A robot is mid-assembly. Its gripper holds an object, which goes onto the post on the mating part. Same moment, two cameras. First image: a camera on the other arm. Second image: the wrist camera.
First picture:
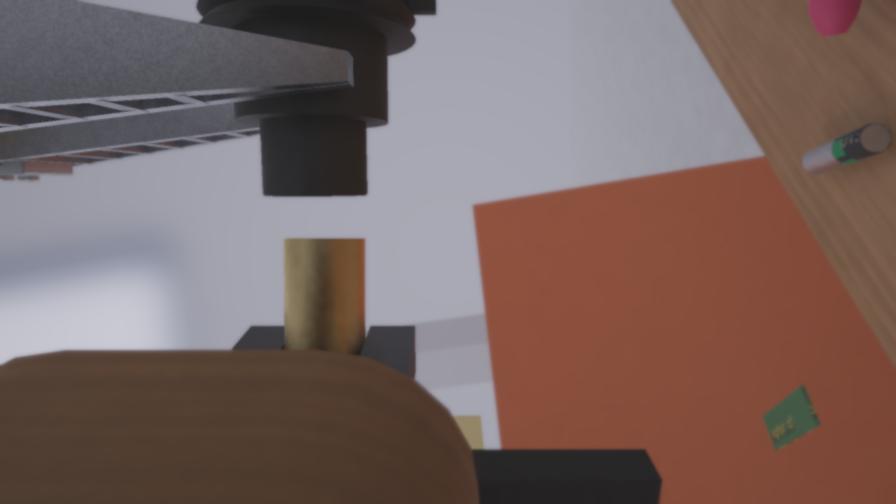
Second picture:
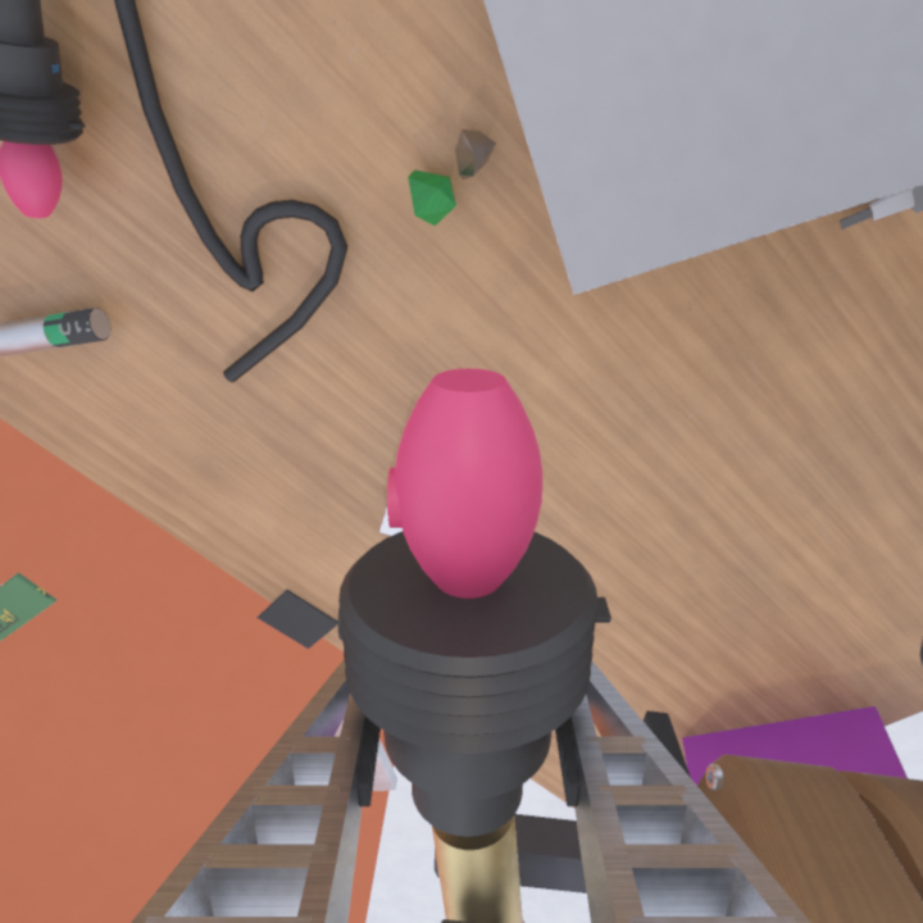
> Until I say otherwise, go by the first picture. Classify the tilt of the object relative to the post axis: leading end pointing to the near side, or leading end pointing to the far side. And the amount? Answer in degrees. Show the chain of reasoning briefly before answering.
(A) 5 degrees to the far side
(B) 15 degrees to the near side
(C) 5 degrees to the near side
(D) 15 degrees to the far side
If it were straight, the object would be seen about 94° from end-on
It's seen about 89° from end-on
Its rear end leans 94 - 89 = 5° to the near side, so its leading end points to the far side
Answer: A
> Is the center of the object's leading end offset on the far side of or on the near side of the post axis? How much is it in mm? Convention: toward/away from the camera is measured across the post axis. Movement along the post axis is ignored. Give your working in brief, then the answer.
The first picture: leading end at x=316, y=195, post at x=324, y=238
The second picture: leading end at x=467, y=788, post at x=472, y=812
Let g be the gap along the axis, d the offset away from the first picture's camera, and s the offset to the right in the first picture
s ≈ -1.5 mm
In the first picture it looks 7.8 mm out along the axis: 1.0 g + 0.01 d = 7.8
In the second picture it looks -0.3 mm across the axis (right is positive): -0.99 d - 0.14 s = -0.3
Solving: g = 7.8 mm, d = 0.5 mm
Answer: 0.5 mm to the far side
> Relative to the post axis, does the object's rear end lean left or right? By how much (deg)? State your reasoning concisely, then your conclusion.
Leading end at x=316, y=195
30 mm back along its center line: x=311, y=25
If it were straight, that would be at x=315, y=30
The difference has a component of 3.8 px left
At about 5.77 px/mm, that's 3.8 / 5.77 = 0.7 mm
Its rear end leans asin(0.7 / 30) = 1° that way, so its leading end points right
Answer: 1 degree left
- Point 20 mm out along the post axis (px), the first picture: x=324, y=128
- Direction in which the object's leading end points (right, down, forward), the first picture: [0.00, 0.99, 0.12]
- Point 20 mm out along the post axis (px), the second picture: x=461, y=726
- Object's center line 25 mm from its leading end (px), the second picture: x=467, y=671
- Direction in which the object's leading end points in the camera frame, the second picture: [0.00, 0.91, 0.42]
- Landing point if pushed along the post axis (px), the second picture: x=471, y=820
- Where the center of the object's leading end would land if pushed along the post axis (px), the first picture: x=316, y=238
